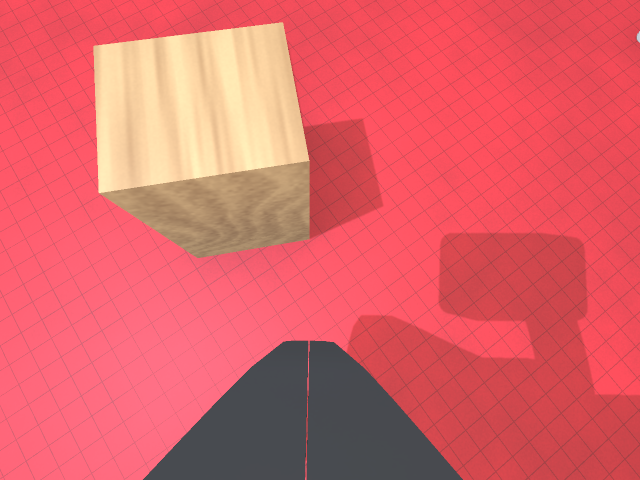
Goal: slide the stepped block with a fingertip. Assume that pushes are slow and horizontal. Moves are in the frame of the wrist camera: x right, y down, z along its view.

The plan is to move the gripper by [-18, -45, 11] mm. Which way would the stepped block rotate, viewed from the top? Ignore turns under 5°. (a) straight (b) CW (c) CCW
a
